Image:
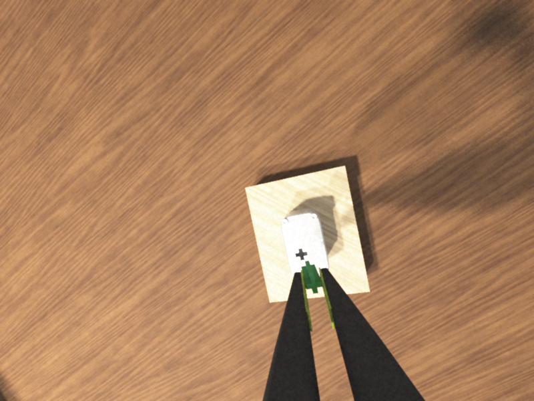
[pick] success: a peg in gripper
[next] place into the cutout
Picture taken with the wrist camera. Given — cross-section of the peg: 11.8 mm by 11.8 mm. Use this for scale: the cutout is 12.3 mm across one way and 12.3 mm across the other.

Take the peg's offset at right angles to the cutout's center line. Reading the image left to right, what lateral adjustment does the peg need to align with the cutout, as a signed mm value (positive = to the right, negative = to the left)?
-6.6 mm
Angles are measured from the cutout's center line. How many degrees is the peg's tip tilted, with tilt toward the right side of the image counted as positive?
-8°
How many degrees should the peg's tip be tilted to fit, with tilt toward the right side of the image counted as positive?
8°
